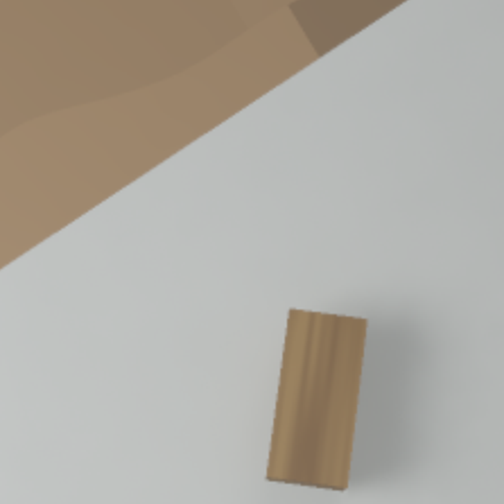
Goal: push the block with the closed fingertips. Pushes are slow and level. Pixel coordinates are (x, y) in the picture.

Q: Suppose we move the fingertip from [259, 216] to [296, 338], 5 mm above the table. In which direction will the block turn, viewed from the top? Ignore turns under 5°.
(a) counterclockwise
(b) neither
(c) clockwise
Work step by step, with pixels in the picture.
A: In the picture, it goes mostly down.
The center of mass is at [316, 400].
The push's line passes through the center of mass.
Pushing down, through the center of mass, slides it with almost no turn.
Answer: b
